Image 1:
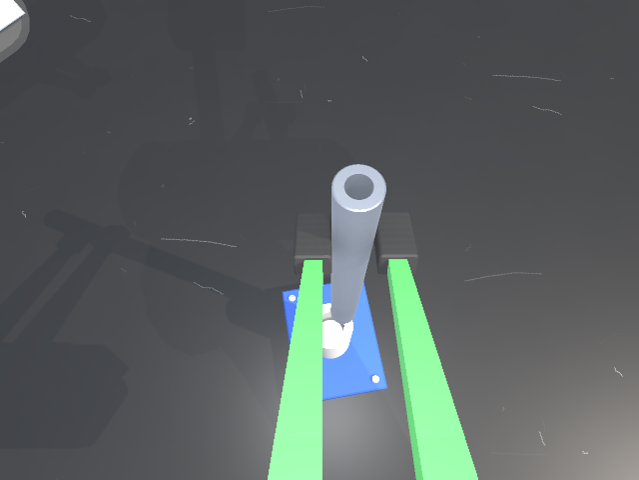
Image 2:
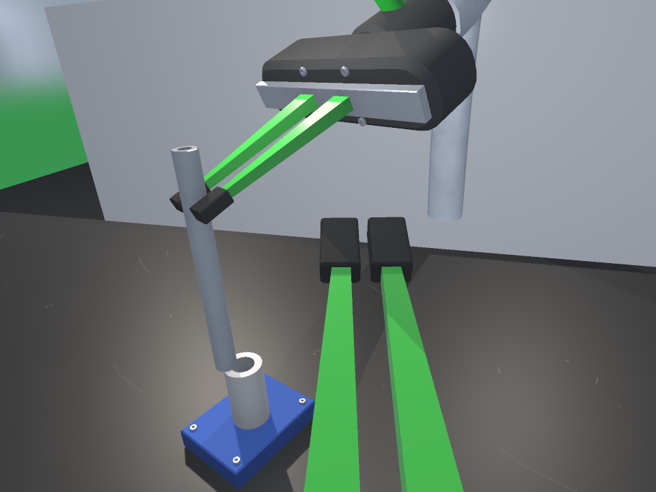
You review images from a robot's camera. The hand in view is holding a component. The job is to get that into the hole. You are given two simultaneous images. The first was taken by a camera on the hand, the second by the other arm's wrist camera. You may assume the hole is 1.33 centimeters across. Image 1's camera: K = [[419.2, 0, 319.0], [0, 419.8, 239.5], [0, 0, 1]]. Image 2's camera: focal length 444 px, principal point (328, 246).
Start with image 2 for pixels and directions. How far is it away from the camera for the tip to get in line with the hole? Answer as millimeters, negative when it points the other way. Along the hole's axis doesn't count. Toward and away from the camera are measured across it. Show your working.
Tip at (226, 364), hole at (242, 364)
Gap along the axis ≈ 0.1 mm
Pushed straight in, it lands at (226, 365)
Its miss has a component of 3.2 px farther from the camera
Scale that way ≈ 1.11 px/mm
Offset = 3.2 / 1.11 = 2.9 mm
So: -2.9
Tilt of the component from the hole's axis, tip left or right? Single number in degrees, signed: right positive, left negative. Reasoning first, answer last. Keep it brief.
Tip at (226, 364)
50 mm back along its center line: (211, 286)
If it were straight, that would be at (211, 286)
The difference has a component of 0.0 px right
At about 2.02 px/mm, that's 0.0 / 2.02 = 0.0 mm
Its top leans asin(0.0 / 50) = 0° that way
So: 0
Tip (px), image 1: (343, 311)
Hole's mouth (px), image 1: (330, 325)
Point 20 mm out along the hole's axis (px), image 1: (330, 316)
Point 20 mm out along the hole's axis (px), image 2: (237, 334)
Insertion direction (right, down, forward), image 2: [0.06, 0.91, 0.41]
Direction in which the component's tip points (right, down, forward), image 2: [0.06, 0.91, 0.41]
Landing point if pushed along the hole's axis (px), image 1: (343, 311)
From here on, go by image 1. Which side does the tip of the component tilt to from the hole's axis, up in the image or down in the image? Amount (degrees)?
0°
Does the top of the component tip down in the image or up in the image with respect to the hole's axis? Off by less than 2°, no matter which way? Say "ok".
ok
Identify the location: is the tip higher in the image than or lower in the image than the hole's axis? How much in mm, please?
Higher, 6.7 mm
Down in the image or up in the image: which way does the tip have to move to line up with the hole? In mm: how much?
Down, 6.7 mm
